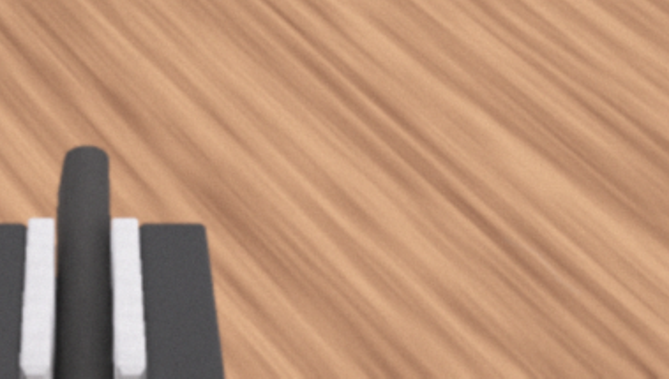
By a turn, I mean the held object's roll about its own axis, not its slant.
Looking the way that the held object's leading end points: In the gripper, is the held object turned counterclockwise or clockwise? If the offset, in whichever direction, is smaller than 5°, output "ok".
Clockwise
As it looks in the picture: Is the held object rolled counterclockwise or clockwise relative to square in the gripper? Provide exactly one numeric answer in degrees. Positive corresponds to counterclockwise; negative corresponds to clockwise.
-7.6
